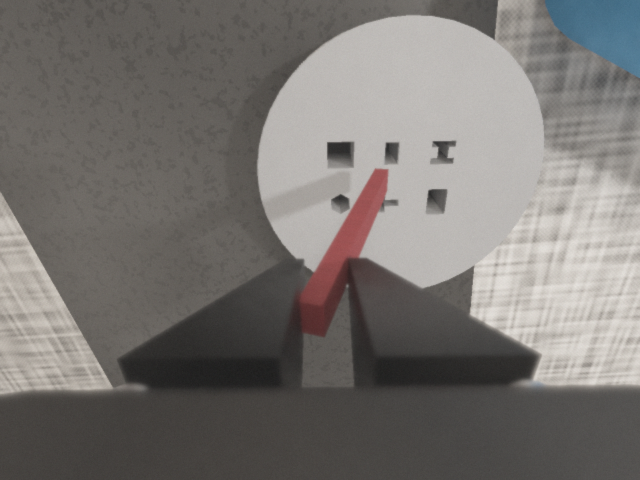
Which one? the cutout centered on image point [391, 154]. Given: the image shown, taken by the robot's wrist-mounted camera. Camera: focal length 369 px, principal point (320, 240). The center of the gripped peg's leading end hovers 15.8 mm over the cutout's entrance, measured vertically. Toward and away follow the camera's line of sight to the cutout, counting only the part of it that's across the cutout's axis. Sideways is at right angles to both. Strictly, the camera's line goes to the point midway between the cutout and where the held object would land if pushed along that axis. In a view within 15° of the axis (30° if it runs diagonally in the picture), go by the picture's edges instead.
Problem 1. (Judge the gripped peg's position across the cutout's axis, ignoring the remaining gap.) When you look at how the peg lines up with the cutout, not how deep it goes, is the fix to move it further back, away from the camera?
No
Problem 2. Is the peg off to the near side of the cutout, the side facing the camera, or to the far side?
far
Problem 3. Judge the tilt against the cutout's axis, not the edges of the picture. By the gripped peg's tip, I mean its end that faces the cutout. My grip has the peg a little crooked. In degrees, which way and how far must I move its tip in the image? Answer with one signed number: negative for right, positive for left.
16°
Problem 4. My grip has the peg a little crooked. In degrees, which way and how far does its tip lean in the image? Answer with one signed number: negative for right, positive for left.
-16°
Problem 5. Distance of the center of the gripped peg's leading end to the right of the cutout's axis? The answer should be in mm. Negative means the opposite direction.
-7.4
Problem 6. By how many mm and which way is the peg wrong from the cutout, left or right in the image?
7.4 mm left
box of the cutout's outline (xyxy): [384, 142, 399, 165]
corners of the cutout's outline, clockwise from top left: (385, 142), (399, 142), (397, 164), (384, 165)
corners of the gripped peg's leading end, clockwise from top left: (376, 169), (387, 169), (386, 189), (375, 188)
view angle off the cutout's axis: 19 degrees
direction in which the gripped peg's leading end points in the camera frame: [0.31, -0.47, 0.83]
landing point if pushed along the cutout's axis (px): (375, 166)
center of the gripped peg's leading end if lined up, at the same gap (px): (399, 166)
